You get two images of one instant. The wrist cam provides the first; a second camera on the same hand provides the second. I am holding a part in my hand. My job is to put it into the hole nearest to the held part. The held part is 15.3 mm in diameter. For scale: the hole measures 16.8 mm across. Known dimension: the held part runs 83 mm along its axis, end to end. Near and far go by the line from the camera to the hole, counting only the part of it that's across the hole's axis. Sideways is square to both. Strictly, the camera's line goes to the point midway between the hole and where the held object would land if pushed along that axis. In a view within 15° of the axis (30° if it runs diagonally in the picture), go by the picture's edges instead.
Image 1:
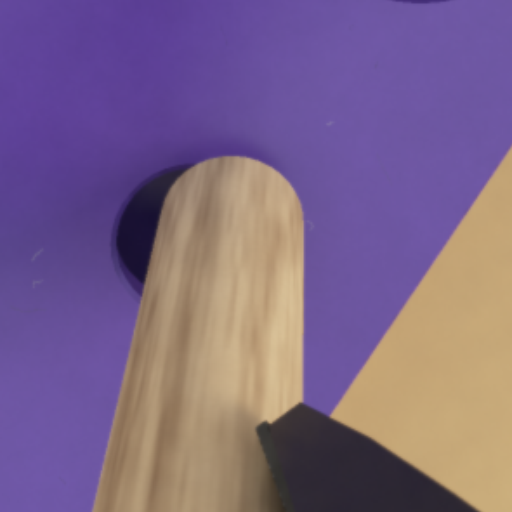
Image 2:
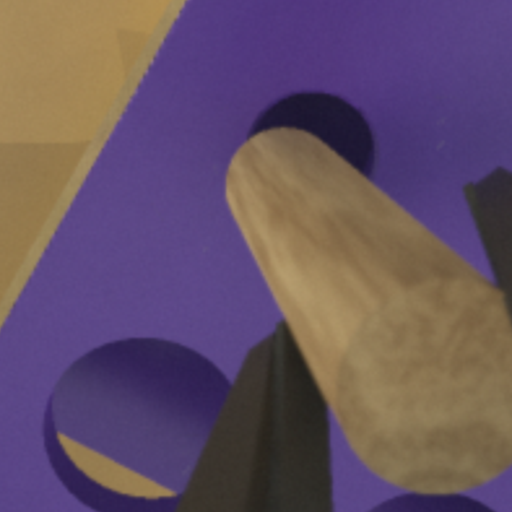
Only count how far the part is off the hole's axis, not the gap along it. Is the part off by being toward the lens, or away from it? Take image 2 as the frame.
Away from the lens, 3.3 mm.

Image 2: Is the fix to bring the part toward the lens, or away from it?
Toward the lens, 3.3 mm.

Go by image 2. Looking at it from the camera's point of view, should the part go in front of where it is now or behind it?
front

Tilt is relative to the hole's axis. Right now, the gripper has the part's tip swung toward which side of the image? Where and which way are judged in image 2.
Left

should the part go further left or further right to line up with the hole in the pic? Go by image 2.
further right

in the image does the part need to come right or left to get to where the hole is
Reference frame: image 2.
right

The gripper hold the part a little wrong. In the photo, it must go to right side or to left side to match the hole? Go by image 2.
Right side

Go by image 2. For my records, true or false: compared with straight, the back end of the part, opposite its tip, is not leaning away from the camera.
True

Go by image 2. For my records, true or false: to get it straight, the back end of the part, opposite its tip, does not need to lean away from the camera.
False
